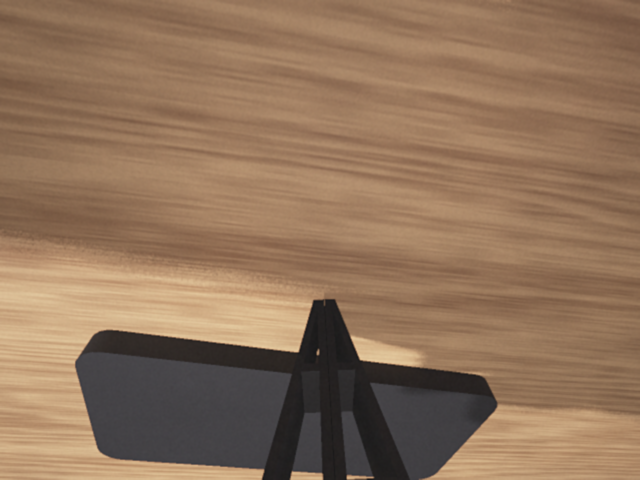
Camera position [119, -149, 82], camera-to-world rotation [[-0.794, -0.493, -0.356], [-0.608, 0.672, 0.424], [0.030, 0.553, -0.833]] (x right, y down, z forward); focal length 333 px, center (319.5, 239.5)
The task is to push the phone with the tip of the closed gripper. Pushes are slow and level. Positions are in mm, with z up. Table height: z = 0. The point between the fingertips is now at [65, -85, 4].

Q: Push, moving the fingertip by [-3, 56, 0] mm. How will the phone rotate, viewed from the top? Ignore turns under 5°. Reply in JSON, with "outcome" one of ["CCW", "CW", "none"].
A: {"outcome": "CCW"}

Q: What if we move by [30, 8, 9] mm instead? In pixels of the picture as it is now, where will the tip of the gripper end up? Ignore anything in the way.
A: [229, 315]

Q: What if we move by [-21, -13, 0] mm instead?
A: [396, 322]

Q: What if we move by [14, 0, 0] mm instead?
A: [290, 301]
